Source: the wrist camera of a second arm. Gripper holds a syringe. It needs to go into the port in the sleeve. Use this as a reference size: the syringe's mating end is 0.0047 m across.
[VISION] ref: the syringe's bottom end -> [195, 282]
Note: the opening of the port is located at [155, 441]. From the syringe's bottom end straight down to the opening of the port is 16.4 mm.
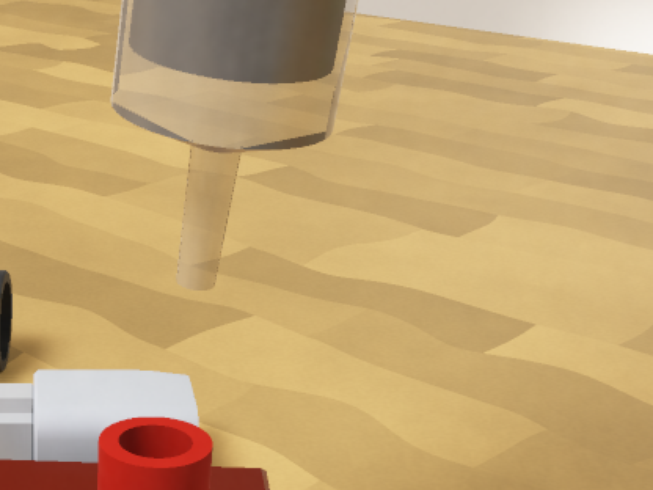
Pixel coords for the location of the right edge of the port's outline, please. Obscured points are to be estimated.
[192, 443]
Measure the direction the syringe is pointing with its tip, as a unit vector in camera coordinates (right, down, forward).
[-0.09, 0.87, 0.48]
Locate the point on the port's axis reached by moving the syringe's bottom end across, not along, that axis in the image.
[162, 287]
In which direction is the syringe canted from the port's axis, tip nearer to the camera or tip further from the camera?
further
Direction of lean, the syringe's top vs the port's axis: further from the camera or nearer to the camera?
nearer
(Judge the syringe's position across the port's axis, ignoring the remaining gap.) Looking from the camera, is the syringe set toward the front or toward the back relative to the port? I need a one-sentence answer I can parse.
It is set toward the back.
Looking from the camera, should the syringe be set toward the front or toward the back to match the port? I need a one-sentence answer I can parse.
It should be set toward the front.
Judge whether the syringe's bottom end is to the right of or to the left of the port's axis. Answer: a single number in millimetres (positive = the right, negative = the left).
3
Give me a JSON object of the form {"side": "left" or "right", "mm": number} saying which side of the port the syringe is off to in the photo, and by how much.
{"side": "right", "mm": 3}
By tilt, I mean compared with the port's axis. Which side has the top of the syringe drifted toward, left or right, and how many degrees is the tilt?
Right, 5°
